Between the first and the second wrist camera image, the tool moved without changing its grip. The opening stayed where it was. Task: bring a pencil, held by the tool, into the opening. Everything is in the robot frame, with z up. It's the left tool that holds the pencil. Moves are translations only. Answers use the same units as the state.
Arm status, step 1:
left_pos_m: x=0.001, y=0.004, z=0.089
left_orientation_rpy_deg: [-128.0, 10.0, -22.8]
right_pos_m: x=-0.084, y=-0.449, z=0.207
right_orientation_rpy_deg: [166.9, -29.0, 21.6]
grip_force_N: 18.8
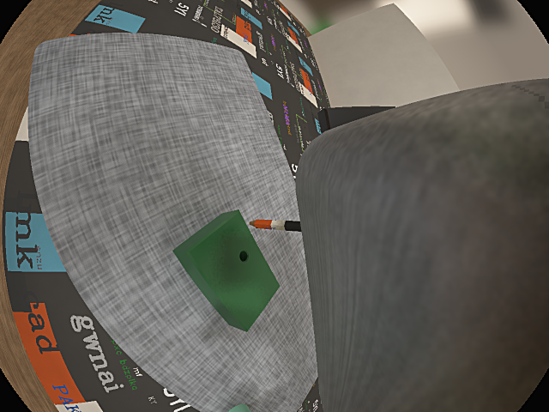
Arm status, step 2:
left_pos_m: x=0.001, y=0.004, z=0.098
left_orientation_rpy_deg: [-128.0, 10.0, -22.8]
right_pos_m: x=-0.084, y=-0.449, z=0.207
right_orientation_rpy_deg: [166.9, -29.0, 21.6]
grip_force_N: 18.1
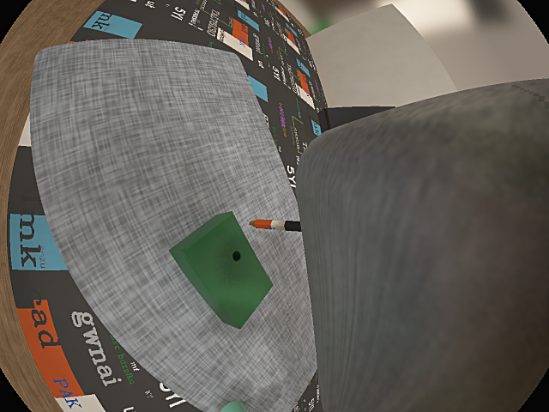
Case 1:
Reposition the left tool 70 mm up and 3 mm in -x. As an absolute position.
x=-0.002, y=0.004, z=0.168
